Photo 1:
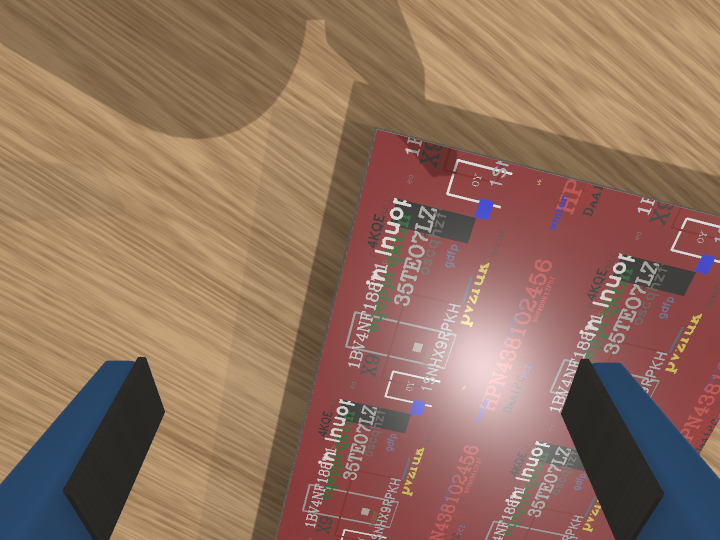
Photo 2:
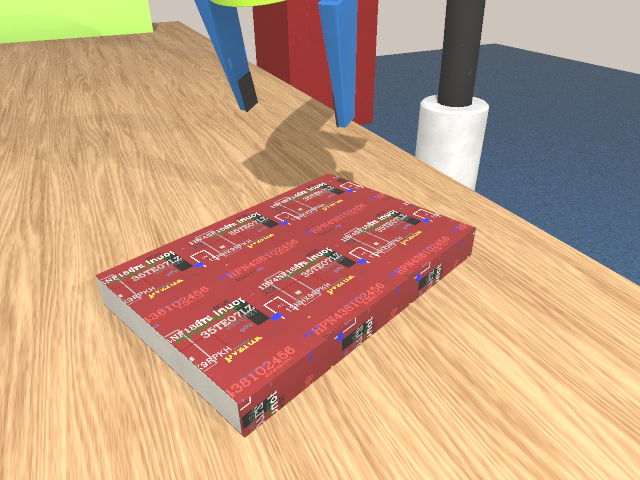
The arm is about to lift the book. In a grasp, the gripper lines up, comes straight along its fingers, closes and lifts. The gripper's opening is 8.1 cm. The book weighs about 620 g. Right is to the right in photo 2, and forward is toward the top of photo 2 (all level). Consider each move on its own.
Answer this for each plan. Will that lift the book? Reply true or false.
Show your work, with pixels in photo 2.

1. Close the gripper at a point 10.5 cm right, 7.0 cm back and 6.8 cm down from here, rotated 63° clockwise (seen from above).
Open fingertips: (449, 267) and (431, 209)
Their height above the table: 2.2 cm
Way in: clear.
The fingers overlap it by 0.4 cm from their tips.
They meet a corner or a slope.
That's too steep for friction to hold.
Answer: false

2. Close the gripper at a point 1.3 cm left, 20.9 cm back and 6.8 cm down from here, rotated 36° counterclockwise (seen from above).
Open fingertips: (167, 392) and (337, 377)
Their height above the table: 2.2 cm
Way in: clear.
The fingers overlap it by 0.4 cm from their tips.
They meet a corner or a slope.
That's too steep for friction to hold.
Answer: false
